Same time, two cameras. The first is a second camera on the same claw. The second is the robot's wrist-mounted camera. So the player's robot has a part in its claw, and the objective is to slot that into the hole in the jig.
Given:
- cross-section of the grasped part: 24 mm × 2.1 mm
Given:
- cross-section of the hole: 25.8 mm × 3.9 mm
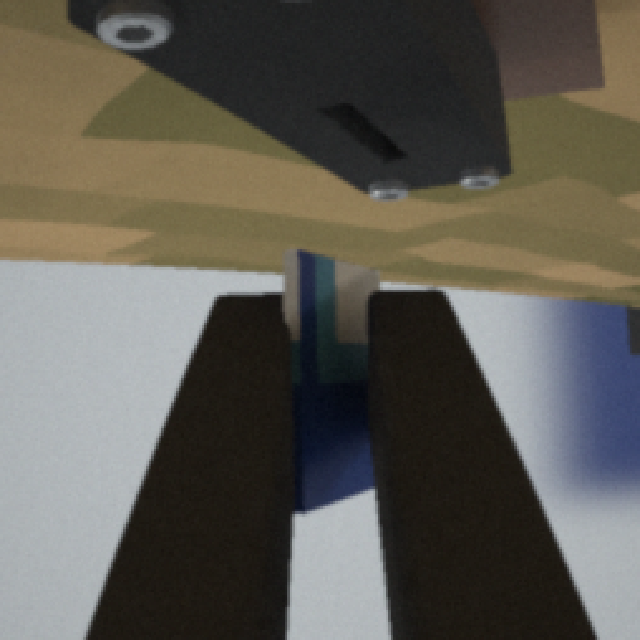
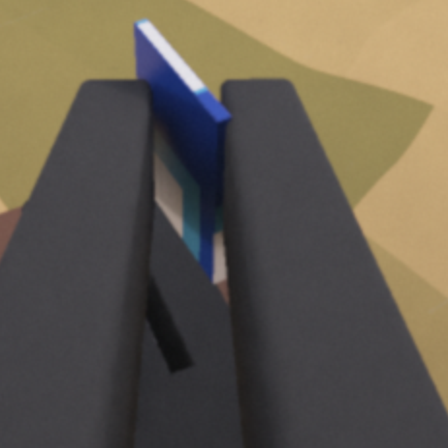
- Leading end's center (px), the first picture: (336, 260)
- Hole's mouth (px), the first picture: (369, 136)
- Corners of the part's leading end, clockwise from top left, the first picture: (282, 250), (297, 248), (380, 270), (367, 271)
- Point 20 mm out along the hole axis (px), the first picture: (379, 280)
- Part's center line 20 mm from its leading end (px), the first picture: (340, 409)
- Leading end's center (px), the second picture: (181, 226)
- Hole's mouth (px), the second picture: (152, 303)
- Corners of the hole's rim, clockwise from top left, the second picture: (116, 250), (137, 243), (193, 364), (170, 373)
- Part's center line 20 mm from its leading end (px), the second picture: (180, 131)
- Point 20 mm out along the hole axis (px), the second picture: (143, 224)
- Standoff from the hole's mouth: 17 mm
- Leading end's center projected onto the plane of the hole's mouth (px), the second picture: (185, 291)
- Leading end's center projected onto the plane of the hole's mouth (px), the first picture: (328, 143)

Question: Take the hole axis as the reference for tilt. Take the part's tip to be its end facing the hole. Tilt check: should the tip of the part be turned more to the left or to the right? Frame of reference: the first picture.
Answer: left

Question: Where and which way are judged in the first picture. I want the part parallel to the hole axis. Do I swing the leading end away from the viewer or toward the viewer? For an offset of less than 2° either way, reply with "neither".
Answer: neither

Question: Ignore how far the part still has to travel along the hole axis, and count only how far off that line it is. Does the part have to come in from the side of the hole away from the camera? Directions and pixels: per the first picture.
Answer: Yes

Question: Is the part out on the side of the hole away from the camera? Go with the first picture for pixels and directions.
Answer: Yes

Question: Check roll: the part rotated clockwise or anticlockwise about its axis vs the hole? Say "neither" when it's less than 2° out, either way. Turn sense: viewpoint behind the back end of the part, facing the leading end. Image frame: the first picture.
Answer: Anticlockwise

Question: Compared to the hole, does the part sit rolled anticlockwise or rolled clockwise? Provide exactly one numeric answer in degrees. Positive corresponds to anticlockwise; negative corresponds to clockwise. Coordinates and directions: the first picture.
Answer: 6

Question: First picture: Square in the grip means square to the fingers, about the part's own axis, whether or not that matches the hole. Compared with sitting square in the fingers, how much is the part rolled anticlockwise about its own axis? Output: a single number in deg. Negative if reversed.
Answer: 28

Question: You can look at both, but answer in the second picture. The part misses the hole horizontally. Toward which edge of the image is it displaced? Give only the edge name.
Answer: right
